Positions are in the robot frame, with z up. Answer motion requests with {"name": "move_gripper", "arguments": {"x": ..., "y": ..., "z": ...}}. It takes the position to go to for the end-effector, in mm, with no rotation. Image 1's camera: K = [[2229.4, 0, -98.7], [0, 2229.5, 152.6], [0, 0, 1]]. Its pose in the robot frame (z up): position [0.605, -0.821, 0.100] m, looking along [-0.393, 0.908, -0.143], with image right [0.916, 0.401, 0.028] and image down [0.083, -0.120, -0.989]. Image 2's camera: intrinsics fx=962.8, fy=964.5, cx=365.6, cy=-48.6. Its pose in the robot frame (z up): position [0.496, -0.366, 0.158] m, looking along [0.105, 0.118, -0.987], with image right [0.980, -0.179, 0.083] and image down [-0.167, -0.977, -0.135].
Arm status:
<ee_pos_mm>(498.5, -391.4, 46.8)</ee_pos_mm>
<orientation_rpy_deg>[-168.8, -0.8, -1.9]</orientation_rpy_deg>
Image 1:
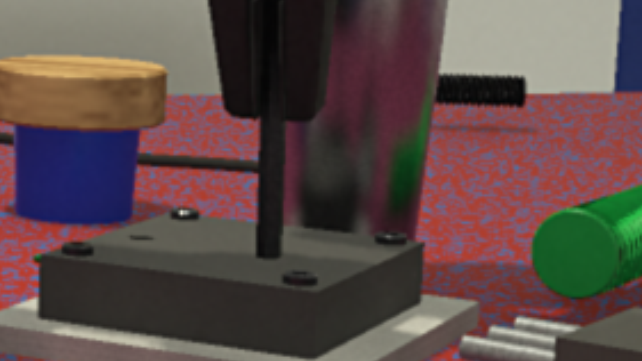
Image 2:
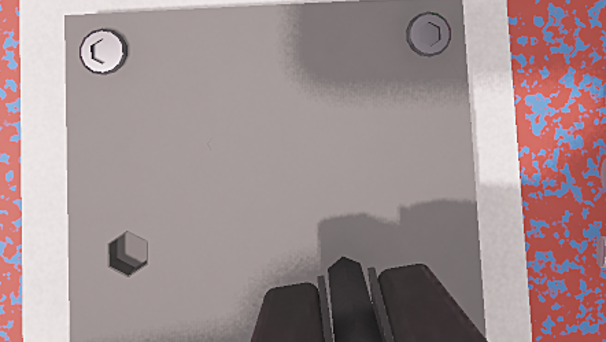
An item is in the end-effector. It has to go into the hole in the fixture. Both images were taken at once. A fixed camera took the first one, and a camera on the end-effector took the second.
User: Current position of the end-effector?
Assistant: (498.5, -391.4, 46.8)
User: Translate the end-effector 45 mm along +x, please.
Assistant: {"name": "move_gripper", "arguments": {"x": 543.5, "y": -391.4, "z": 46.8}}
